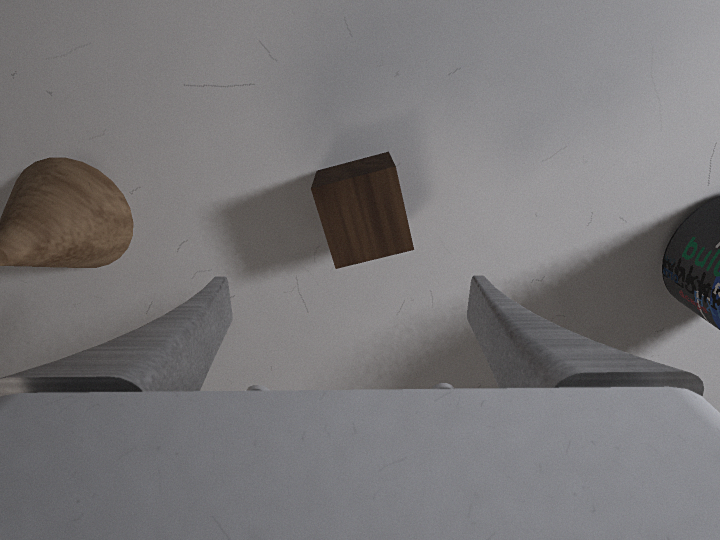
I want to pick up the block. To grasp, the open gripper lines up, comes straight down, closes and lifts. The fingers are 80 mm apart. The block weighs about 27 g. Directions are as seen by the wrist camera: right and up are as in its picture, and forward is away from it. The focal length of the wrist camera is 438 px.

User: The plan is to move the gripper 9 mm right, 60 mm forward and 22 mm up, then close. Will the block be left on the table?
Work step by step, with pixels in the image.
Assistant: Open fingertips: (286, 243) and (455, 243)
Their height above the table: 16 mm
Way in: clear.
The fingers overlap it by 19 mm from their tips.
Width at the pads: 36 mm
Once gripped, the pads press on it about 10° from head-on.
Weight: about 27 g
Center of mass: (363, 208), 16 mm horizontally from the middle of where it's gripped
The pads can hold that.
Answer: No.

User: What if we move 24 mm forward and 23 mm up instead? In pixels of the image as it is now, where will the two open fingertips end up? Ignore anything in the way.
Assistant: (248, 235) and (453, 235)

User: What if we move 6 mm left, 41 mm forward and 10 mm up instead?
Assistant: (245, 269) and (431, 268)
